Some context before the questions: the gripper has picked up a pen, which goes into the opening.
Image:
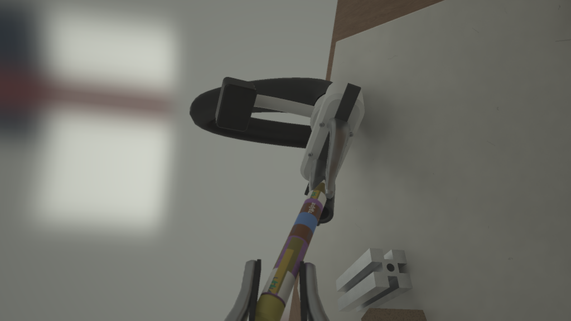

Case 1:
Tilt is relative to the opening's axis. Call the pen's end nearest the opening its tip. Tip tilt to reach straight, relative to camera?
6° away from the camera.

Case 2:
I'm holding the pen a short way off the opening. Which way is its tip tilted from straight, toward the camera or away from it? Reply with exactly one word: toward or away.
toward

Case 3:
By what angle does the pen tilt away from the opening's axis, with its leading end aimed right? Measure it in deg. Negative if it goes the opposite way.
+10

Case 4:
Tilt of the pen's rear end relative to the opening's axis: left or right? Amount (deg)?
10° left

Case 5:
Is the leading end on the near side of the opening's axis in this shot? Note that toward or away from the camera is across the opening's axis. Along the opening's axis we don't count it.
yes

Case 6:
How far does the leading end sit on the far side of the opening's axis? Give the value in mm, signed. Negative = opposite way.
-27.3

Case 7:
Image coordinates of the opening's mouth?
(320, 213)

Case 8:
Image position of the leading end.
(324, 180)

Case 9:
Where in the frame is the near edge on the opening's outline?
(321, 206)

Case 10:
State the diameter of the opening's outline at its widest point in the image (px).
18

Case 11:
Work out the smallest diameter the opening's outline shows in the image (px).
14

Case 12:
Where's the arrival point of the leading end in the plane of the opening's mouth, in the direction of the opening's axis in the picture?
(324, 178)

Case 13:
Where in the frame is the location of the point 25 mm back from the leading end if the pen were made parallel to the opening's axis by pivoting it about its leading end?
(321, 204)
